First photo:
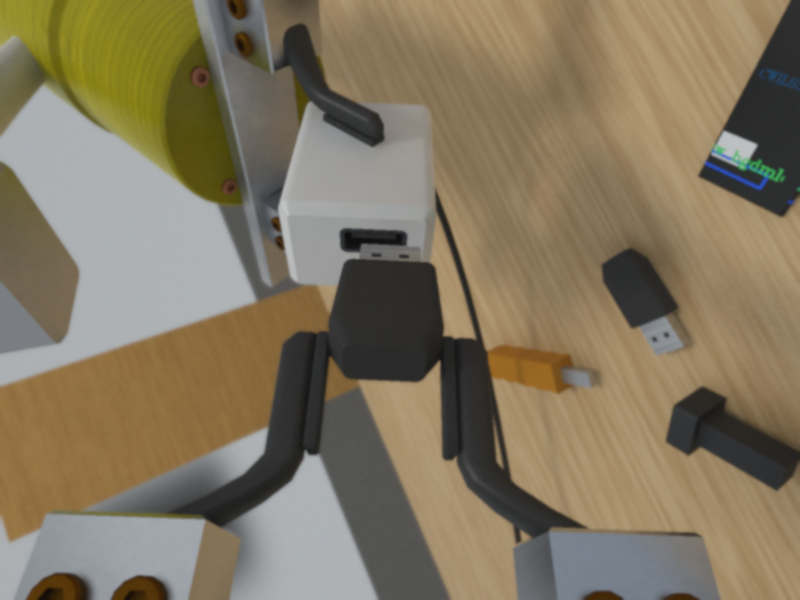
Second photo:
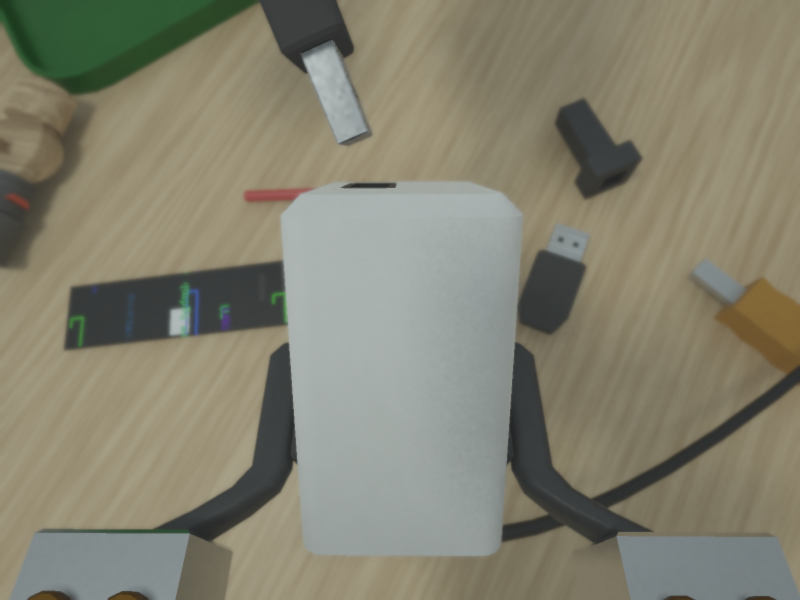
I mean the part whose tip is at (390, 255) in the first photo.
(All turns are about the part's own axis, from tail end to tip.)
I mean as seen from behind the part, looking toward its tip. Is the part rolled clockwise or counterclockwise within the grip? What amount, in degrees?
0 degrees
